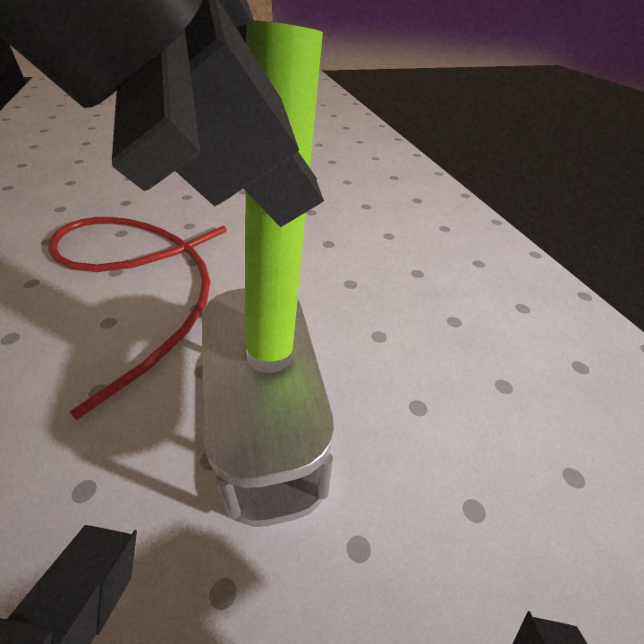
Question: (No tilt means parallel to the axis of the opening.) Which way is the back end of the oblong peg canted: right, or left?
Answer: It's canted right.
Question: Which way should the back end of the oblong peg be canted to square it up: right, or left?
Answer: It should be canted left.
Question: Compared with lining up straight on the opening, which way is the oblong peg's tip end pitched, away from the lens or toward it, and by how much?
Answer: Toward the lens, 9°
